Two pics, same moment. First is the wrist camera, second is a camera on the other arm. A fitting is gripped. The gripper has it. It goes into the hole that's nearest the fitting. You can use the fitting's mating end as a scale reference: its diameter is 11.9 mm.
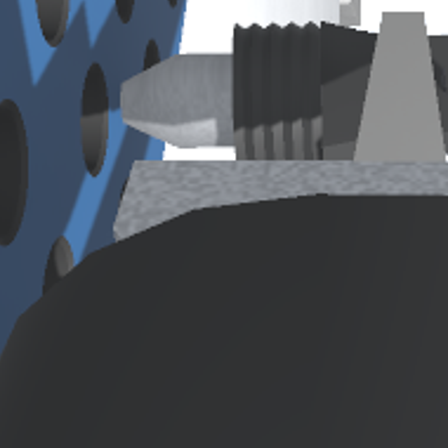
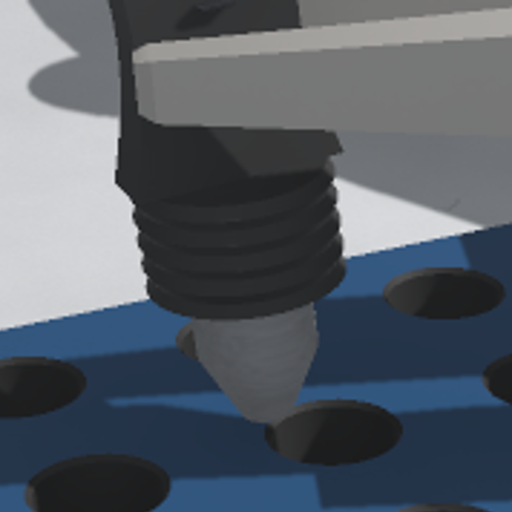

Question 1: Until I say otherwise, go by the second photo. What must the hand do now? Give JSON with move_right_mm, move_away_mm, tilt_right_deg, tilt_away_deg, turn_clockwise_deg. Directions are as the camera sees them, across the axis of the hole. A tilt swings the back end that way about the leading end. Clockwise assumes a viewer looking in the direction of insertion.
{"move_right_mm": 6.4, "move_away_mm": -1.2, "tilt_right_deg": 4, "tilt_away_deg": 0, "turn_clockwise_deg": 0}
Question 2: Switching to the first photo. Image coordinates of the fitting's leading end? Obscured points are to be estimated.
[124, 102]
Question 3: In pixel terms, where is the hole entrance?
[95, 119]
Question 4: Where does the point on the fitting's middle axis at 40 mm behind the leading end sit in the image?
[442, 93]
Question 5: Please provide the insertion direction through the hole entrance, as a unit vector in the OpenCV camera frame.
[-1.00, 0.00, 0.01]
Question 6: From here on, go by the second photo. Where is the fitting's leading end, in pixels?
[267, 409]
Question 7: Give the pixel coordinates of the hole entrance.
[333, 431]
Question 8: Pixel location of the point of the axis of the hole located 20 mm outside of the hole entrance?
[322, 240]
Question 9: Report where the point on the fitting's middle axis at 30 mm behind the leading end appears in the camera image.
[221, 110]
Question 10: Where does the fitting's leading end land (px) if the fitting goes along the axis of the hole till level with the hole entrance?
[269, 428]
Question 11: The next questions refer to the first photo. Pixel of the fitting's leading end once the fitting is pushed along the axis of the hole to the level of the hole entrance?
[107, 102]
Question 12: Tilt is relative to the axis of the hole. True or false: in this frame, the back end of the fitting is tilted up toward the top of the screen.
True
